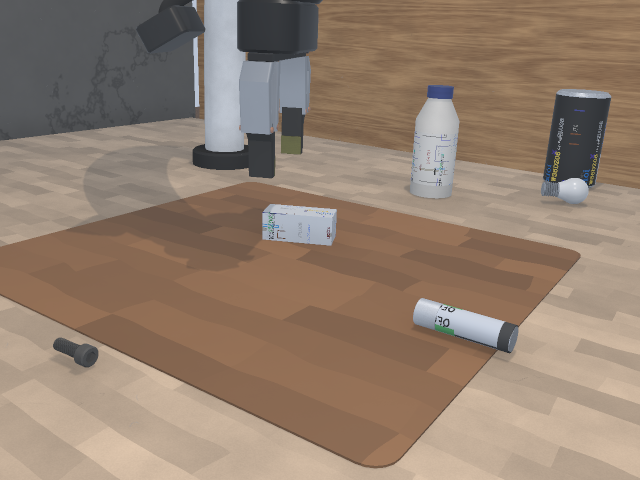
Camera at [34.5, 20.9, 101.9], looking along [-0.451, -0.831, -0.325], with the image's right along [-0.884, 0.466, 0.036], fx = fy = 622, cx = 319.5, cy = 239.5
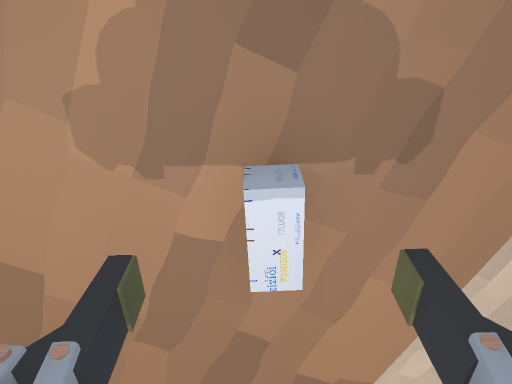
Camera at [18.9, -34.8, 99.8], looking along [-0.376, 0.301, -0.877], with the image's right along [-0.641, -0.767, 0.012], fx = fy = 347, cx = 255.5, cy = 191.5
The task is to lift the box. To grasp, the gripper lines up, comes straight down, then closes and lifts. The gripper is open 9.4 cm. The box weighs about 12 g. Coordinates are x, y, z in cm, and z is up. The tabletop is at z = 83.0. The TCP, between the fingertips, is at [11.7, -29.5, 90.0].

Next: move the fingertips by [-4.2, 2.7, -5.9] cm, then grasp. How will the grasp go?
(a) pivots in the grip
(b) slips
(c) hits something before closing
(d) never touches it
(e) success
e
